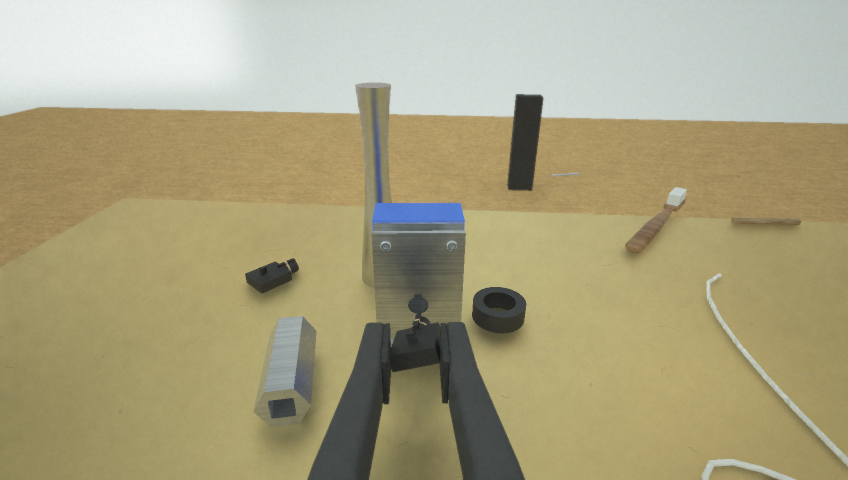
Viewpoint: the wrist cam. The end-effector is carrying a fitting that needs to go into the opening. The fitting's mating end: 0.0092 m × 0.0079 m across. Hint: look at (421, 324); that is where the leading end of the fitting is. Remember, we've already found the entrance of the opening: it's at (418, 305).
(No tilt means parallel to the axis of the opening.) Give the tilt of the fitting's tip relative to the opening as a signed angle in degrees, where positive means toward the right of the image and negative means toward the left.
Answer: +7°
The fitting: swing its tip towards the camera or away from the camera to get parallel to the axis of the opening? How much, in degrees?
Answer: 12° towards
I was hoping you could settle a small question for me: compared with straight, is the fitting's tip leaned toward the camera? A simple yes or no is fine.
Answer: No
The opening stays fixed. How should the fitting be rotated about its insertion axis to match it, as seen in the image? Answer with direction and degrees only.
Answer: clockwise 16 degrees
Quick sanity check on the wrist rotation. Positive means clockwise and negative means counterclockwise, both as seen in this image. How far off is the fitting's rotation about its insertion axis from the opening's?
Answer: -16°
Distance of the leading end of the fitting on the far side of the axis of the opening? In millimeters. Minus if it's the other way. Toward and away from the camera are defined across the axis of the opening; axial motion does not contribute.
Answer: 4.1
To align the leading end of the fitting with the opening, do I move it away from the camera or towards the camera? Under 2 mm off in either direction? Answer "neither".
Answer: towards
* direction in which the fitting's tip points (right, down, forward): [0.10, -0.27, 0.96]
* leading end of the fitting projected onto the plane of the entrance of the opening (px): (421, 312)
